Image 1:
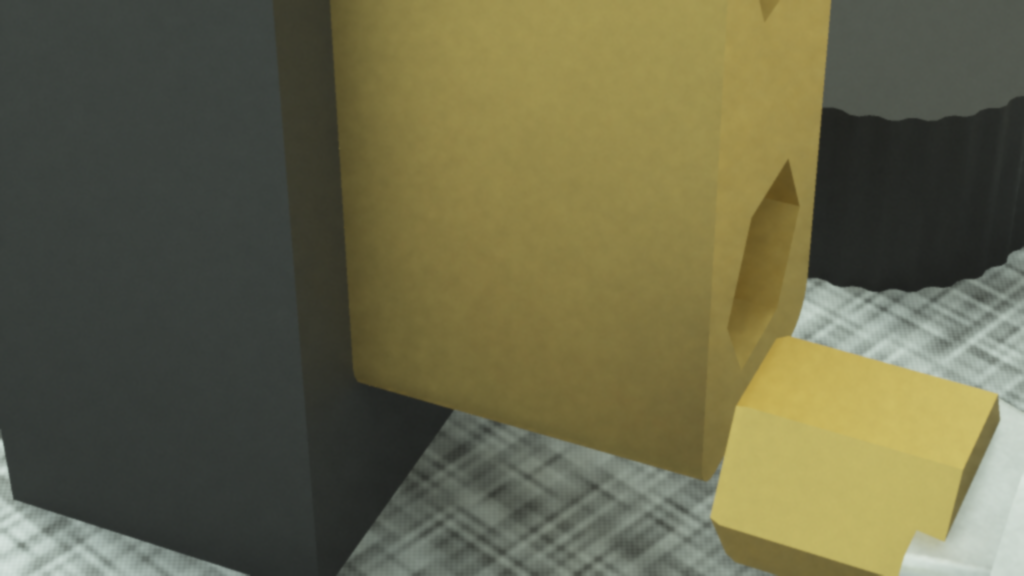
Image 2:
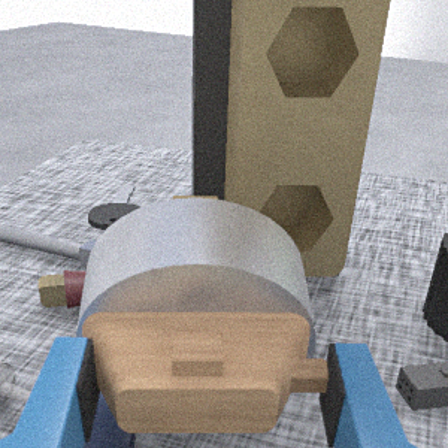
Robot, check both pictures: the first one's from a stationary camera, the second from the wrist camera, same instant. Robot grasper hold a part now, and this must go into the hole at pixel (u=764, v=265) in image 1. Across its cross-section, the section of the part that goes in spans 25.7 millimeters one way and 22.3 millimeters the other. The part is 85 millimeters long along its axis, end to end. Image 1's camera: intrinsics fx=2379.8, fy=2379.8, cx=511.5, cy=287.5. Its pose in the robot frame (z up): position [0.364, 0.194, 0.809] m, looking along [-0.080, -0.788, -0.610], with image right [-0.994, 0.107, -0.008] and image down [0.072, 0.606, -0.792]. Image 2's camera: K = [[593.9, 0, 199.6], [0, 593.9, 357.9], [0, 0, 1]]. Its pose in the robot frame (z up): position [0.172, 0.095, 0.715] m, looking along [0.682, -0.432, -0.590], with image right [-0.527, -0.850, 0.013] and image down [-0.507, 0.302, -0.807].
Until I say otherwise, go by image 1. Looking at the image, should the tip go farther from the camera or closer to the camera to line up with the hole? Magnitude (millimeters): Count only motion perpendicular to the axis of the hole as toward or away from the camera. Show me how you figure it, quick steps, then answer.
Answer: Image 1: tip at (750, 446), hole at (764, 265)
Image 2: tip at (194, 229), hole at (294, 219)
Let g be the gap along the axis, d the offset away from image 1's camera, and s the offset downward in image 1
s ≈ 20.4 mm
In image 1 it looks 3.4 mm out along the axis: 0.97 g + 0.23 d - 0.01 s = 3.4
In image 2 it looks -9.4 mm out along the axis: 0.43 g + 0.82 d + 0.37 s = -9.4
Solving: g = 9.8 mm, d = -25.8 mm
Final answer: 25.8 mm farther

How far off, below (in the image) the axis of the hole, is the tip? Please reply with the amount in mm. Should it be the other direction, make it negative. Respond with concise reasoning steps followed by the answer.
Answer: Tip at (750, 446), hole at (764, 265)
Gap along the axis ≈ 9.8 mm
Pushed straight in, it lands at (666, 423)
Its miss has a component of 177.6 px down in the image
Scale that way ≈ 8.72 px/mm
Offset = 177.6 / 8.72 = 20.4 mm
Final answer: +20.4

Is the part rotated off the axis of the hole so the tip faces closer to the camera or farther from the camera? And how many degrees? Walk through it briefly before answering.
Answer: If it were straight, the part would be seen about 77° from end-on
It's seen about 77° from end-on
Its tail end leans 77 - 77 = 0°
Final answer: 0°

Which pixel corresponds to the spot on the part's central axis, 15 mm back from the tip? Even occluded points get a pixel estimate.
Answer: (883, 486)

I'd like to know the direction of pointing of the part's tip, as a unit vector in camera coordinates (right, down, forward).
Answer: [-0.91, -0.26, 0.33]

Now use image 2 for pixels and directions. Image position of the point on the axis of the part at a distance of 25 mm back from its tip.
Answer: (195, 266)

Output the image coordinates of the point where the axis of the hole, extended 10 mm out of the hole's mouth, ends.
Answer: (299, 232)

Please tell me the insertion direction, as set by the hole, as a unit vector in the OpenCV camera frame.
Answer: [-0.03, -0.59, 0.81]

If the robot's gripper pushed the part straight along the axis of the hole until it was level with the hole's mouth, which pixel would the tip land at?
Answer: (194, 216)
